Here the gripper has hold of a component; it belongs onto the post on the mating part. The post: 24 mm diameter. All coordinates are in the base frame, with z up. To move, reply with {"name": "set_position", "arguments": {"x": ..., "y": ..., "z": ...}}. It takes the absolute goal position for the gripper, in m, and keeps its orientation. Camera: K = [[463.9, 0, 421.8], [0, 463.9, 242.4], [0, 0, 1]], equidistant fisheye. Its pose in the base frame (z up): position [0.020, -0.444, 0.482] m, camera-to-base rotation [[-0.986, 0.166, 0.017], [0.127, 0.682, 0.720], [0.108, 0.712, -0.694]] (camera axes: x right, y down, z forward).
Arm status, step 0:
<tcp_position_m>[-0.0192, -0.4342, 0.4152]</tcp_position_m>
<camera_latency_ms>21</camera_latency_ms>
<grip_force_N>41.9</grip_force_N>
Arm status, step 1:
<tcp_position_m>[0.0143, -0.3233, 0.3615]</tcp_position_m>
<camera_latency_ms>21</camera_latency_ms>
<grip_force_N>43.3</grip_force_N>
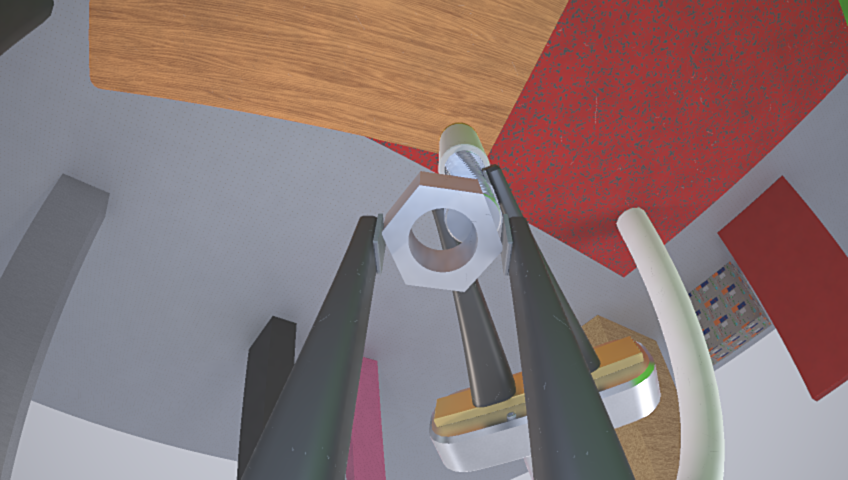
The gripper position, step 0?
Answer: [-0.0192, -0.4342, 0.4152]
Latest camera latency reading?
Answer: 21 ms
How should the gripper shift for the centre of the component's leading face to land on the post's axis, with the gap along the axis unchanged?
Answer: {"name": "set_position", "arguments": {"x": 0.0017, "y": -0.3215, "z": 0.3636}}
